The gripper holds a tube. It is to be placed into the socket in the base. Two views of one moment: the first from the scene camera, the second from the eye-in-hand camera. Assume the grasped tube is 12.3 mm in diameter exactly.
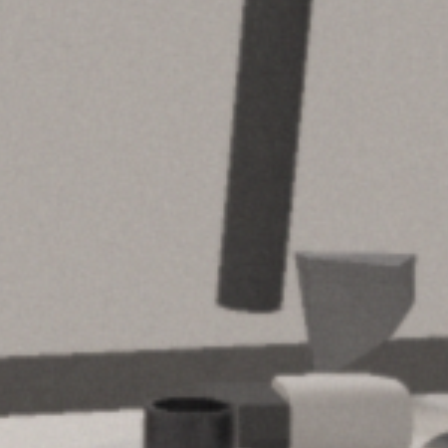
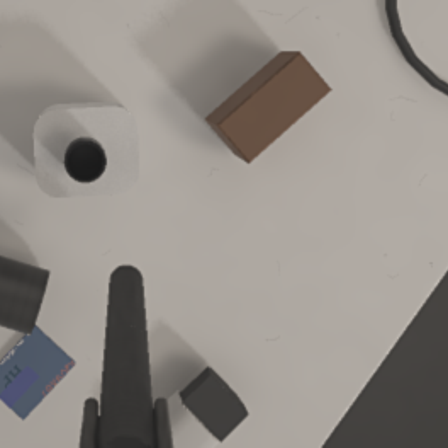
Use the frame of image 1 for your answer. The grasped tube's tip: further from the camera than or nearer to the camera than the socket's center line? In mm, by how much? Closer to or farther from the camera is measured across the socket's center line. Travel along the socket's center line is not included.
Further, 42.7 mm
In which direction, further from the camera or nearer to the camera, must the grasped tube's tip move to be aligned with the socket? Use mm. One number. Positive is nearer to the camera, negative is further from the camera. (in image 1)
42.7
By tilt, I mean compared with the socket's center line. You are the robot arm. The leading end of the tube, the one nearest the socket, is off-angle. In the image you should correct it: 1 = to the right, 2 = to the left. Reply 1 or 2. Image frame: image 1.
1
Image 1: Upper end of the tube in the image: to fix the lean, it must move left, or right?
left
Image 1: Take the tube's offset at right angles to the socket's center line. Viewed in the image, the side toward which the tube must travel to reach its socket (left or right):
Left
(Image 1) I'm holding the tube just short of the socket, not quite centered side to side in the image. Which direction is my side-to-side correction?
Leftward.
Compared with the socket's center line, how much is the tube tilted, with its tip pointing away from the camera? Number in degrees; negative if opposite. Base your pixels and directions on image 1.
2
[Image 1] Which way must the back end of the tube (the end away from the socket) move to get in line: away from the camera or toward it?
Away from the camera
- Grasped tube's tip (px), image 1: (248, 305)
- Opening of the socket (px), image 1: (190, 405)
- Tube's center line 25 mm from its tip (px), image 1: (261, 170)
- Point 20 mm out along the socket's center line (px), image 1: (193, 286)
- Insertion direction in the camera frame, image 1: [-0.01, 0.97, 0.23]
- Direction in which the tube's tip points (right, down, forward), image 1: [-0.07, 0.96, 0.28]
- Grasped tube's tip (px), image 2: (126, 281)
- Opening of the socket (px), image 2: (85, 161)
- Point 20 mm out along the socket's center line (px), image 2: (86, 171)
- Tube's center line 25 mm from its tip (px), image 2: (126, 307)
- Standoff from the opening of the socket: 9.6 mm
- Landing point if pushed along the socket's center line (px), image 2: (124, 273)
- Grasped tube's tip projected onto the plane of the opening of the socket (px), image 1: (247, 357)
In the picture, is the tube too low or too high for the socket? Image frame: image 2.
It's too low in the picture.
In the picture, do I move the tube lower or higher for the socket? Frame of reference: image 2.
Move it higher in the picture.
